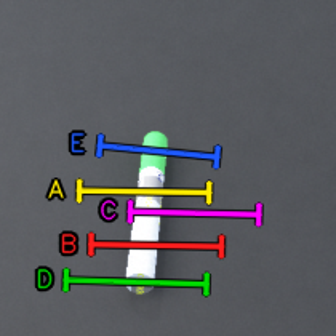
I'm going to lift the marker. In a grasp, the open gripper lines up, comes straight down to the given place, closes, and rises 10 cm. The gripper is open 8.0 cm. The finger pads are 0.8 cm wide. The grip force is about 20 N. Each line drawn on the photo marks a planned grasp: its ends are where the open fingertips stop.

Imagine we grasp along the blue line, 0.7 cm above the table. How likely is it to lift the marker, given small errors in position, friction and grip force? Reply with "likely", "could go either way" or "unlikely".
likely
